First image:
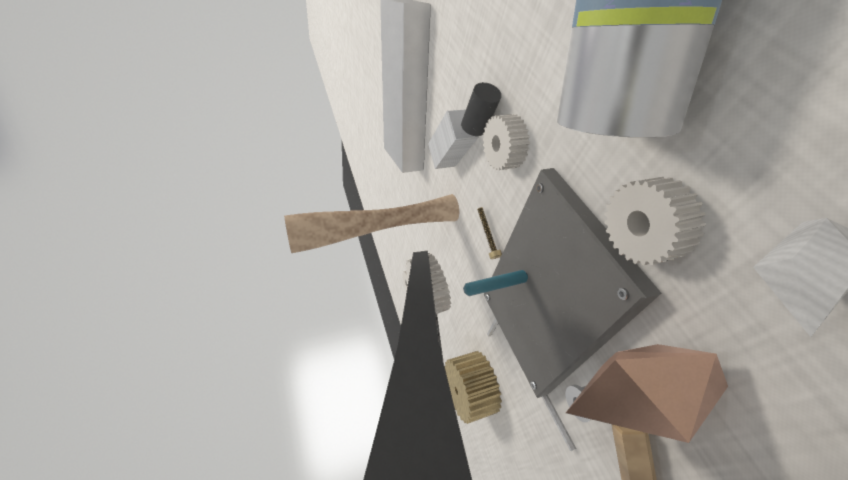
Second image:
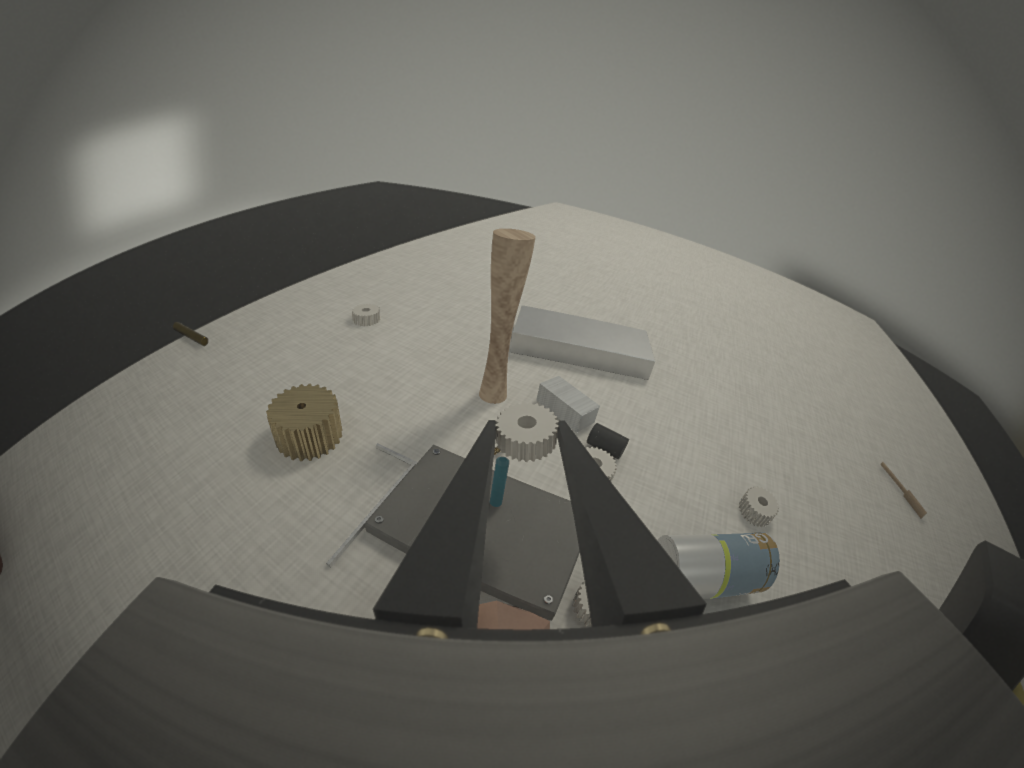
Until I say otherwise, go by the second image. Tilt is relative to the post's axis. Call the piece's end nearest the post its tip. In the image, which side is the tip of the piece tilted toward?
Right

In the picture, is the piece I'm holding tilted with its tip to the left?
No

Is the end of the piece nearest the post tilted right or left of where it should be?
right

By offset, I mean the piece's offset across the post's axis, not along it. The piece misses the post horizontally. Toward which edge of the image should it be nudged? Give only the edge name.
left

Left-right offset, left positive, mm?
-8.6 mm
